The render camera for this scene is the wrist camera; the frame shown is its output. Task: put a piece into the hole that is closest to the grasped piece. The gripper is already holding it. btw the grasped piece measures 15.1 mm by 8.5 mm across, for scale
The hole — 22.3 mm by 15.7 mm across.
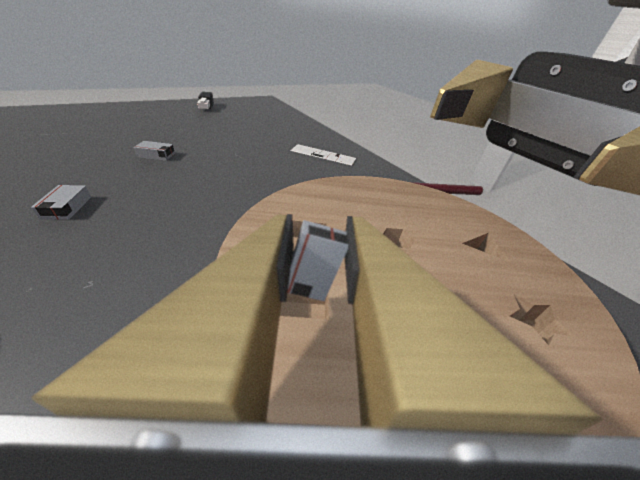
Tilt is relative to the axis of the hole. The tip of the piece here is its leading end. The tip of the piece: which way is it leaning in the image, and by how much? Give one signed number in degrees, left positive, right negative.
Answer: 11°
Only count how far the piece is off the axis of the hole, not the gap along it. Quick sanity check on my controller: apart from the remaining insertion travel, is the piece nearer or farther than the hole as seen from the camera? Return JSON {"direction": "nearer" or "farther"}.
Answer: {"direction": "nearer"}
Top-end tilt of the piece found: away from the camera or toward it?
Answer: The top end is tilted 9° away from the camera.
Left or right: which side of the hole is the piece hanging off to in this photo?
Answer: right
